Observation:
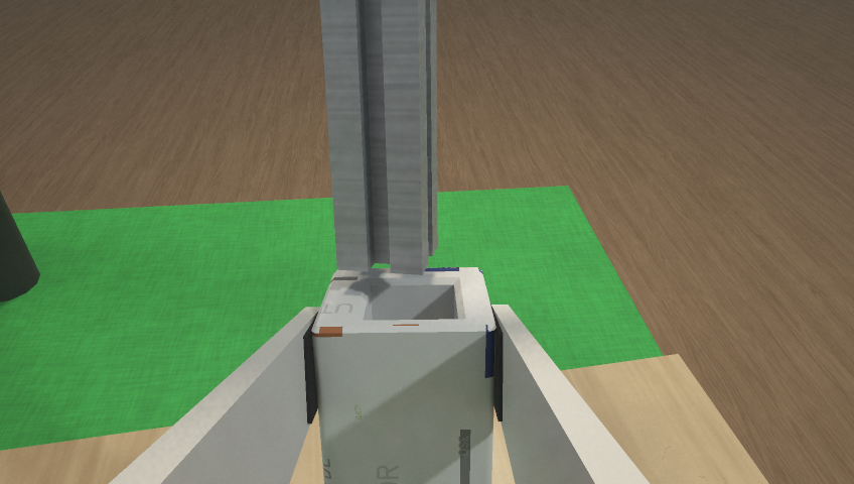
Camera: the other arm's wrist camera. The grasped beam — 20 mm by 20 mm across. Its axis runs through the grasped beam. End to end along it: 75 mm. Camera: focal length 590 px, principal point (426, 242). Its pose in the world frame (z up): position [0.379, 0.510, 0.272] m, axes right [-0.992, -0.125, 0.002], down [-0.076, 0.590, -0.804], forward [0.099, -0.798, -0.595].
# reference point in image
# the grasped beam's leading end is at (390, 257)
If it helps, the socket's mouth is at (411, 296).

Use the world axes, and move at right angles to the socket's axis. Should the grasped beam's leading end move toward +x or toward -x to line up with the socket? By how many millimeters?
-x, 6.2 mm
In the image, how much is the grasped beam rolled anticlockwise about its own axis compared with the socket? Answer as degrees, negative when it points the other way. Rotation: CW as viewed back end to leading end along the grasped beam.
-11
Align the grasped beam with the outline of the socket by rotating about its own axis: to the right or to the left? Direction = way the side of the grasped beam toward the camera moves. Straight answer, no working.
right
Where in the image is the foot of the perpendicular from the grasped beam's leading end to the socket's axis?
(410, 270)
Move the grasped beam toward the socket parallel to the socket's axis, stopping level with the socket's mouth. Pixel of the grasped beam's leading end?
(391, 282)
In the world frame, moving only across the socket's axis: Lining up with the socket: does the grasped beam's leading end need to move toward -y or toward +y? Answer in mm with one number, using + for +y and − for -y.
7.7
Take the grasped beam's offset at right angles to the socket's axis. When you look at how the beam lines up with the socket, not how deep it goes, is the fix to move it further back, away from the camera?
No
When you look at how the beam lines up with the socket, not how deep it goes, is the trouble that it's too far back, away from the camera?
Yes
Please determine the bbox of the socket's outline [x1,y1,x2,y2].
[361, 279, 458, 317]
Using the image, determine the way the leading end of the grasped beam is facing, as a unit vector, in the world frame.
[-0.05, 0.30, -0.95]
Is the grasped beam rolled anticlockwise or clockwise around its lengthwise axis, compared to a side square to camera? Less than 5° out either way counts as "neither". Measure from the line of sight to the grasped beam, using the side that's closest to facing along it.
clockwise
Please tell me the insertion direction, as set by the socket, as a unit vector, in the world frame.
[-0.05, 0.30, -0.95]
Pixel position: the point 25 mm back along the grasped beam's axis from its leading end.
(386, 155)
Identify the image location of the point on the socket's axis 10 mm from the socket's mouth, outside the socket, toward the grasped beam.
(410, 256)
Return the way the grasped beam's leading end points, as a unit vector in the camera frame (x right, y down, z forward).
[0.01, 0.95, 0.32]
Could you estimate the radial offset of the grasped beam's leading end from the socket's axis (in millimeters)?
10.3 mm
